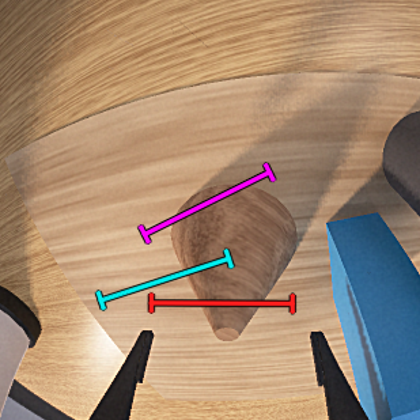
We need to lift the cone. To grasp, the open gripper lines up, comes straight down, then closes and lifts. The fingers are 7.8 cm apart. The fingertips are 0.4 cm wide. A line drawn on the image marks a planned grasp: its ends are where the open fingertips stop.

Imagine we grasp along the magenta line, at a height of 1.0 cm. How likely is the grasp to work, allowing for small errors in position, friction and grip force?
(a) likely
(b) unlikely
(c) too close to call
b
